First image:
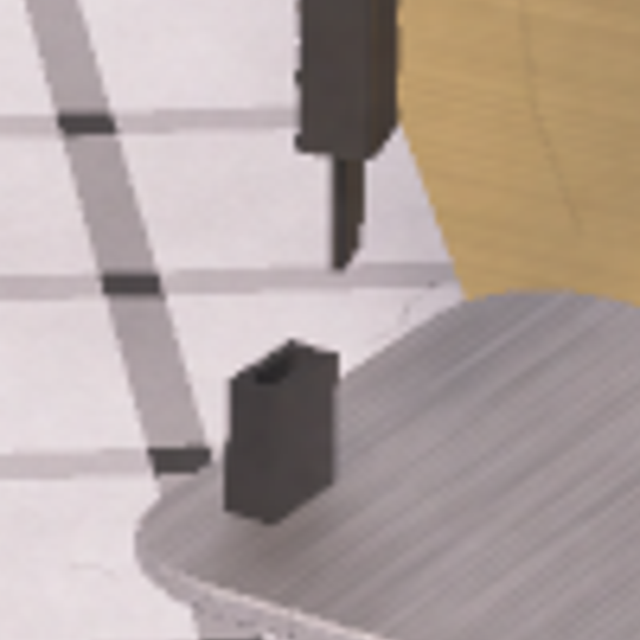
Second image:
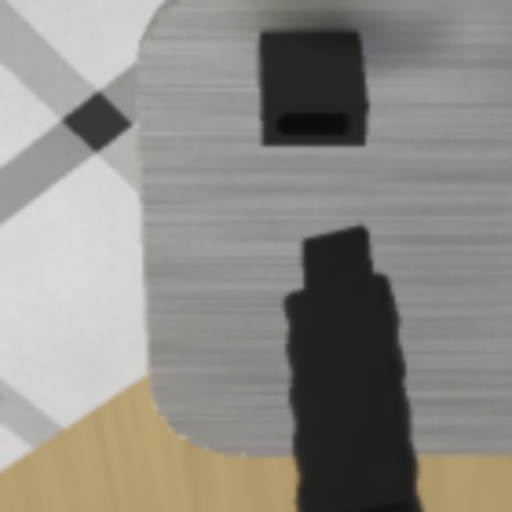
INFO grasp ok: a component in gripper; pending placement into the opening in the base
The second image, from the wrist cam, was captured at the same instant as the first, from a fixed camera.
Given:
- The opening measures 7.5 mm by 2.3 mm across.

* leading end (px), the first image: (346, 257)
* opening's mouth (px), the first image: (282, 367)
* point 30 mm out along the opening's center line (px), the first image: (291, 39)
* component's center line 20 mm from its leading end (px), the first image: (348, 36)
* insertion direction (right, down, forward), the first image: [-0.01, 0.93, 0.36]
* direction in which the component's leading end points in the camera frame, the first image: [0.00, 0.94, 0.35]
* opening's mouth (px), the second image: (314, 124)
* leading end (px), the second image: (334, 237)
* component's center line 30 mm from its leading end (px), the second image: (355, 455)
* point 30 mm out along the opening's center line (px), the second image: (332, 329)
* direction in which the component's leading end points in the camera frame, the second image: [-0.03, -0.77, 0.64]
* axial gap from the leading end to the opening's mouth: 10.9 mm
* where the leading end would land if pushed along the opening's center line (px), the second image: (328, 168)
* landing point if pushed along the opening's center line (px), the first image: (342, 375)

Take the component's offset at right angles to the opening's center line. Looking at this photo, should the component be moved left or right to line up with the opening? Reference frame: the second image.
It should be moved left.

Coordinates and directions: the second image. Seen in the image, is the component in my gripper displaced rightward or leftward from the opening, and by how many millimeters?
Rightward, 0.9 mm

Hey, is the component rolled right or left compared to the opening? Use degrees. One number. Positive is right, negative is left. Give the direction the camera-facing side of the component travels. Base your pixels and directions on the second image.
-16.6

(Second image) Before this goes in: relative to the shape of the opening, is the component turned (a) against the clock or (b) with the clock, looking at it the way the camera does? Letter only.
a

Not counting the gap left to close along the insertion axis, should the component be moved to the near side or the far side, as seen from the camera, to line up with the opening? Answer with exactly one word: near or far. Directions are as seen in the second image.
near

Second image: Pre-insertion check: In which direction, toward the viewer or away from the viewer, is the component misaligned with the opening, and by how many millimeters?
Away from the viewer, 5.1 mm

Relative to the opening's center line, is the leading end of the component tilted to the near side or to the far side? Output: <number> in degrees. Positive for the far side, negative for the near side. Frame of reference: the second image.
1.0

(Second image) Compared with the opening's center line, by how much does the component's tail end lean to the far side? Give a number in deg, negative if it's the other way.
-1.0
